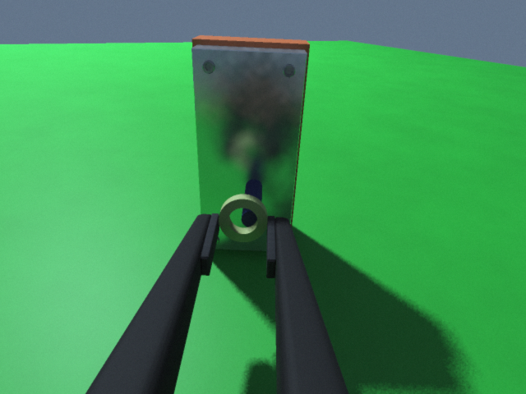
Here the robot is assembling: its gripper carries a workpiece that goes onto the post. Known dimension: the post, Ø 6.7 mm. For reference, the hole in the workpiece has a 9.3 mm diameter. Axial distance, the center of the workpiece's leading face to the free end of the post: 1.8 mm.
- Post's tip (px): (251, 219)
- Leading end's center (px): (243, 215)
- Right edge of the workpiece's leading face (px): (267, 217)
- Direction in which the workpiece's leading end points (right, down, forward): [0.01, -0.40, 0.91]
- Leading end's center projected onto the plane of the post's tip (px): (244, 212)

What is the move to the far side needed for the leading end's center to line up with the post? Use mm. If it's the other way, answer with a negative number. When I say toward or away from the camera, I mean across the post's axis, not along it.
+2.6
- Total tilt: 5.4°
